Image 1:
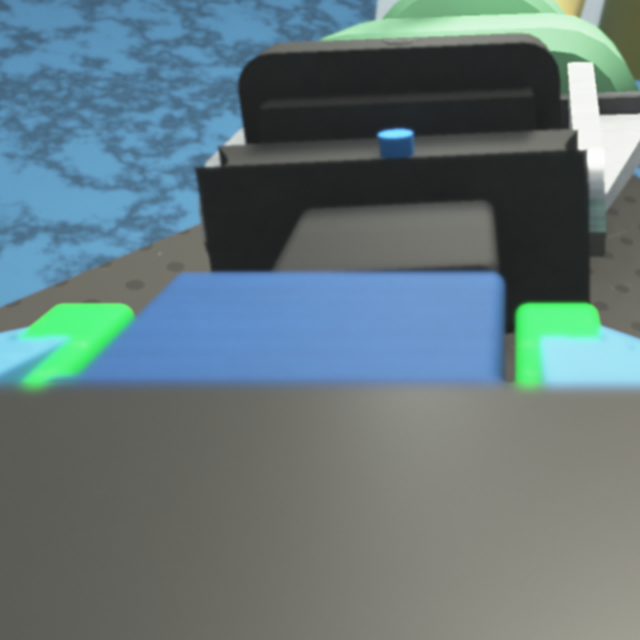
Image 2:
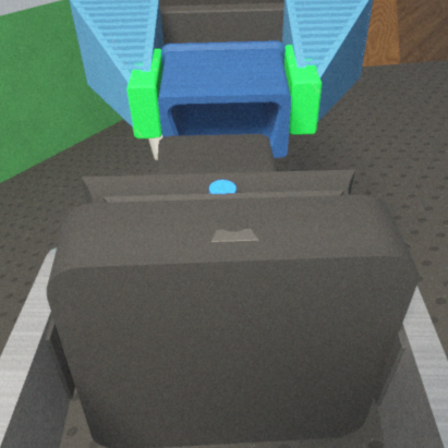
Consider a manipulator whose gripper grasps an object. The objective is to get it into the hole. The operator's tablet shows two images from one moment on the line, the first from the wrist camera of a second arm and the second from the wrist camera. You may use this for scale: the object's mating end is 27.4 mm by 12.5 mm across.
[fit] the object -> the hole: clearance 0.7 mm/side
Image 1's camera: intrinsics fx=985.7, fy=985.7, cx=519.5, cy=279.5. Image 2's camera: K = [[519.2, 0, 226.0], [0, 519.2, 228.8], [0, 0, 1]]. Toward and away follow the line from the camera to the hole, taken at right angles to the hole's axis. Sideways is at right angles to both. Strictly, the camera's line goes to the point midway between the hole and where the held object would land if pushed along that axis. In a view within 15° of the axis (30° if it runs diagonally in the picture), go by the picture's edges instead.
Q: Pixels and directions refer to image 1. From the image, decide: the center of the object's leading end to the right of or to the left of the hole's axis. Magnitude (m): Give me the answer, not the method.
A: Right, 0.0028 m

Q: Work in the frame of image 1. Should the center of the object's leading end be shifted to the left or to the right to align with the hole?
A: Left

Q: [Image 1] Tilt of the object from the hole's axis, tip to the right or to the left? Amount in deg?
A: Right, 3°

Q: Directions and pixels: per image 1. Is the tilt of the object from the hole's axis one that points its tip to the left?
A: No

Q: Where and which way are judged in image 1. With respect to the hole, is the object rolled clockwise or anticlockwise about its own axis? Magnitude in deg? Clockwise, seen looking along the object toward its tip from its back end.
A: Clockwise, 2°

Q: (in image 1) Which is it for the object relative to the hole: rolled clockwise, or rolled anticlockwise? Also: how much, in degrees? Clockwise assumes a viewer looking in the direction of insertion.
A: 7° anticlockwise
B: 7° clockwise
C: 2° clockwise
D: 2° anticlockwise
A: C

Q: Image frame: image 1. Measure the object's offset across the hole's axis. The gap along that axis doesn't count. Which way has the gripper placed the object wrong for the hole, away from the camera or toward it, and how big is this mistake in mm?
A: Toward the camera, 1.2 mm.
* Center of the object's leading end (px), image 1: [386, 316]
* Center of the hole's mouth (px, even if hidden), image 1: [343, 359]
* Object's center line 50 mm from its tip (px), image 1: [409, 200]
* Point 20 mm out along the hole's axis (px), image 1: [370, 295]
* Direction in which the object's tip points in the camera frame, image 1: [0.05, 0.35, -0.94]
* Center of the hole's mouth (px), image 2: [225, 128]
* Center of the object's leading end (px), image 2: [214, 155]
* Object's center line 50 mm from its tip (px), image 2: [227, 307]
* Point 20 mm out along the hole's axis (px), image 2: [226, 172]
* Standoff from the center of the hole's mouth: 0.0125 m
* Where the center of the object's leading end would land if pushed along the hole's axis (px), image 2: [214, 128]
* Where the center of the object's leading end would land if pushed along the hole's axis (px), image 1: [371, 358]

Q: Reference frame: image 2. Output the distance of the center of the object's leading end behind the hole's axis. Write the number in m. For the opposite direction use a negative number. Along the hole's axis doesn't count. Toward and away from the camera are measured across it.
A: 0.0000

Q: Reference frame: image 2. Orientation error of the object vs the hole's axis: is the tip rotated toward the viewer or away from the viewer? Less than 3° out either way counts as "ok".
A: ok
